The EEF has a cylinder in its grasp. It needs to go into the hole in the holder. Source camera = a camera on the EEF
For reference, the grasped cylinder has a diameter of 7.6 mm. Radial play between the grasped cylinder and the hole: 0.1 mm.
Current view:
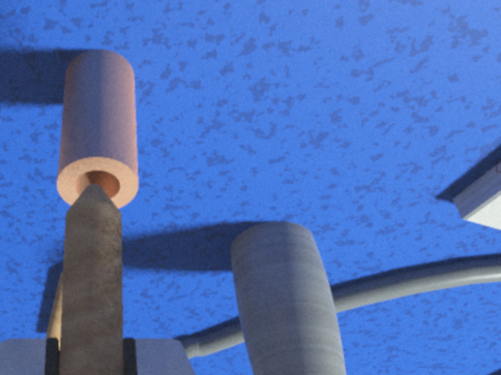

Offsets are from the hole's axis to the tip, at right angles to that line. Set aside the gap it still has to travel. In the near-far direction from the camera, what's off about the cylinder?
It's too near the camera.
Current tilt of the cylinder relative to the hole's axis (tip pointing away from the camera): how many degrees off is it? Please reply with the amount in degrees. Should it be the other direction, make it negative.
-9
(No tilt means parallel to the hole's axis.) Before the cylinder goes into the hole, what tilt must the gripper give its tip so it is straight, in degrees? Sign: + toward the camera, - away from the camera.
-9°
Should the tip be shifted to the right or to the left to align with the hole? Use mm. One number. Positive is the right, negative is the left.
1
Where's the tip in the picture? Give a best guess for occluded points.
(94, 188)
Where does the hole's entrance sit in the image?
(97, 186)
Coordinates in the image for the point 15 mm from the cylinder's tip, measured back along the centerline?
(92, 288)
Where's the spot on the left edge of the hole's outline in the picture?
(74, 185)
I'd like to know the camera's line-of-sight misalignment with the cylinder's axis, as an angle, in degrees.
57
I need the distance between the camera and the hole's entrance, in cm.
9.8 cm
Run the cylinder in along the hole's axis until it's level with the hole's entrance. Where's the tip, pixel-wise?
(95, 124)
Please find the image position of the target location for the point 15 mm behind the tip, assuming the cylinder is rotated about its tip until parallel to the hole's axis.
(91, 279)
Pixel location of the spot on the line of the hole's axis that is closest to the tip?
(96, 247)
